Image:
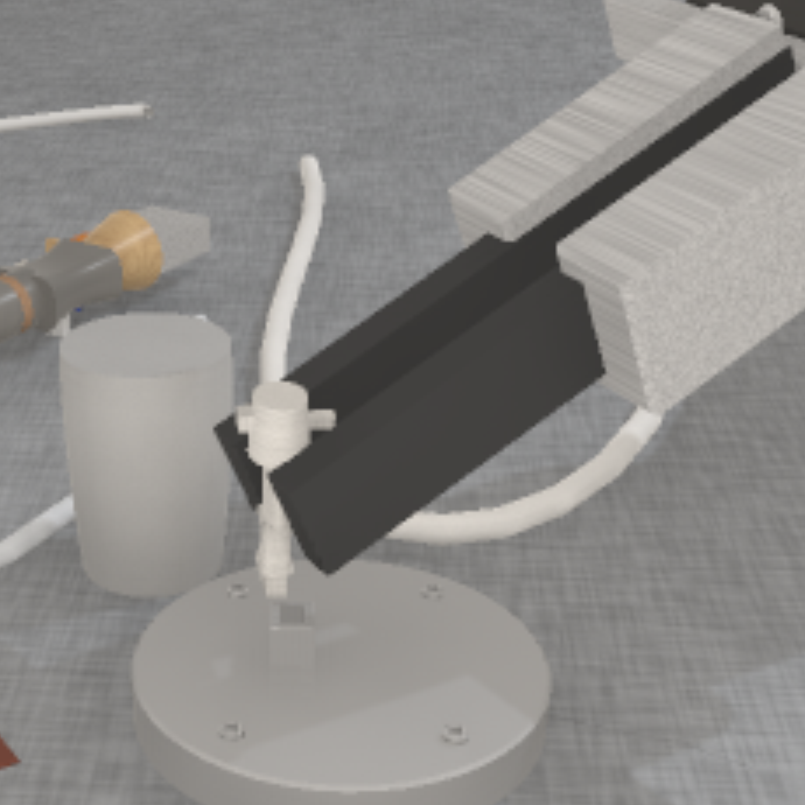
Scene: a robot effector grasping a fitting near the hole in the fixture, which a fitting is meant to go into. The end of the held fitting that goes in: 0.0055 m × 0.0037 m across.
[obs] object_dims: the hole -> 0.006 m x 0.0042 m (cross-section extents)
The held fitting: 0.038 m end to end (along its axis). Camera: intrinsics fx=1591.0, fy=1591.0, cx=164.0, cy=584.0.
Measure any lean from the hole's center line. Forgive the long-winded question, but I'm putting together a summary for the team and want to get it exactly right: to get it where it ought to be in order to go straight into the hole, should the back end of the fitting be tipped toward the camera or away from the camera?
Away
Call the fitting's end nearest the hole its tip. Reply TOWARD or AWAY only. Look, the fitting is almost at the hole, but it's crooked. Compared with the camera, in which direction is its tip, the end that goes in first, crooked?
AWAY
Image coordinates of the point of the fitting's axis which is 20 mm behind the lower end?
(277, 491)
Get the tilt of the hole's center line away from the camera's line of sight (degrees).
58
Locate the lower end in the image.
(273, 588)
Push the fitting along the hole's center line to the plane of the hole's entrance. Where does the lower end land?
(273, 616)
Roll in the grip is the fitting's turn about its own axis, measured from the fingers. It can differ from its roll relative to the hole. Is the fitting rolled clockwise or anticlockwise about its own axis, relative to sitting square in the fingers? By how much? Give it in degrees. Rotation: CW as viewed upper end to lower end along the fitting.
Unclear from this view: somewhere between 48° clockwise and 3° anticlockwise. I'd look again from closer, or from another side.
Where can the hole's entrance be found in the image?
(292, 614)
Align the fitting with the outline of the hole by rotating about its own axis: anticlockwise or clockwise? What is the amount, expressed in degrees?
Hard to tell from this view: somewhere between 40° clockwise and 11° anticlockwise. I'd look again from closer, or from another side.
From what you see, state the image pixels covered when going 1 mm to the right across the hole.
5.6
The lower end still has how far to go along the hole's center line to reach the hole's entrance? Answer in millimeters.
5.8 mm
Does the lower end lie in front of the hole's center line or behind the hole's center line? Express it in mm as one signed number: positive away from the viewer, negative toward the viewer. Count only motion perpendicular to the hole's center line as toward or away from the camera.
-0.8
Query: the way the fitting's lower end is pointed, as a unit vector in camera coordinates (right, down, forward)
[0.01, 0.83, 0.55]
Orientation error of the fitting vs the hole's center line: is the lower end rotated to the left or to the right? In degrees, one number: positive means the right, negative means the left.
-1
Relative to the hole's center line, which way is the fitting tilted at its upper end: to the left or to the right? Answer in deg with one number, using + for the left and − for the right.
-1
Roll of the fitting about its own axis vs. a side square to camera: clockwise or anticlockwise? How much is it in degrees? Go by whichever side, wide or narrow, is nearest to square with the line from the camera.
Unclear from this view: probably between 5° clockwise and 46° anticlockwise. A closer look or another angle would help.
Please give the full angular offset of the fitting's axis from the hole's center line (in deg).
3
